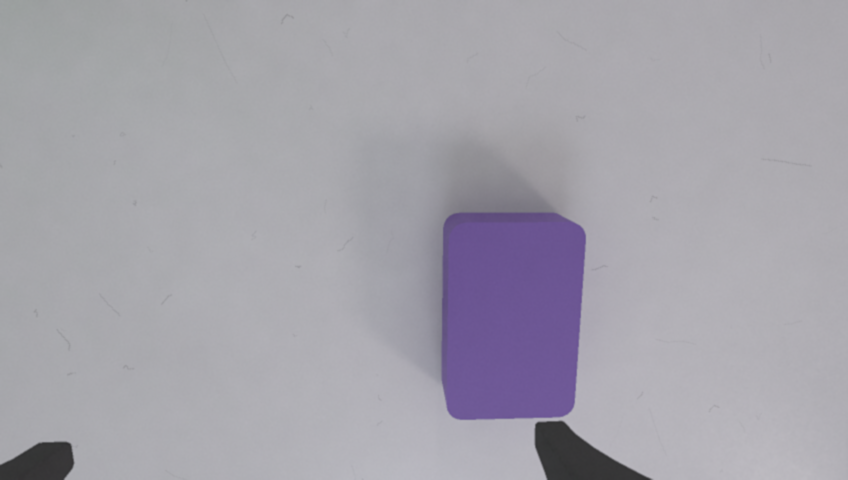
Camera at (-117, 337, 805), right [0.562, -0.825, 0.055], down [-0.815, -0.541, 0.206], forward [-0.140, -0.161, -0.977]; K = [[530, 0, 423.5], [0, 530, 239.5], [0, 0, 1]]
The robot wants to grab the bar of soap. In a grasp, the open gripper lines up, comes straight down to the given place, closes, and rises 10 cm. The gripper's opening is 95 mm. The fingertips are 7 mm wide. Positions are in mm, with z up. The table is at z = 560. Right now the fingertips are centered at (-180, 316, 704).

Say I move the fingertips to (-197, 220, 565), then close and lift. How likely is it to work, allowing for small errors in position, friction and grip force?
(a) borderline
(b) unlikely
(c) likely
b

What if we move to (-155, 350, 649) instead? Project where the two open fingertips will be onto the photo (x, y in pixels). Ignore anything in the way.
(115, 216) and (444, 209)

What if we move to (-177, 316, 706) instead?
(75, 446) and (544, 427)
